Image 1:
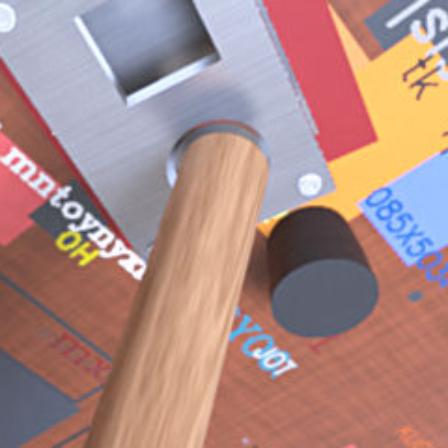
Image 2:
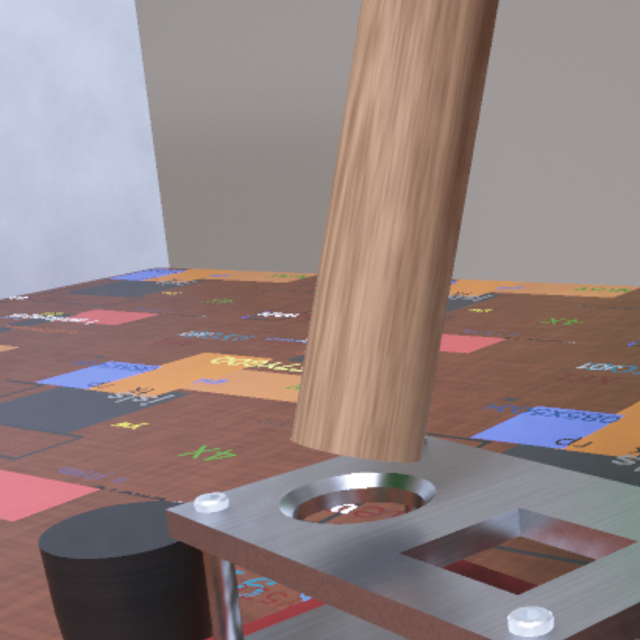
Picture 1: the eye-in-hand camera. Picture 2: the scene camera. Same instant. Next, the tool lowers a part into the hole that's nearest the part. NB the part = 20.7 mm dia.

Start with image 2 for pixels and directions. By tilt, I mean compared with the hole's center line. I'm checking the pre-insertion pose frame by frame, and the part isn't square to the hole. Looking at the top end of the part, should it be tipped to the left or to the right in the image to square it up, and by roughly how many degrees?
To the left, about 15°

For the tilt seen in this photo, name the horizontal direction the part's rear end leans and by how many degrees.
Right, 15°

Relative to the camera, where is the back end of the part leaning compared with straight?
Away from the camera

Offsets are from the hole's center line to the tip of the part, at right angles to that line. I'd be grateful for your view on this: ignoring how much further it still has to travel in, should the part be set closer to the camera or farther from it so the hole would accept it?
farther

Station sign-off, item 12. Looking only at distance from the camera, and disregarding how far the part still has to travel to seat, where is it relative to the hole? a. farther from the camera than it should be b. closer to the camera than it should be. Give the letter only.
b

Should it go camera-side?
No.
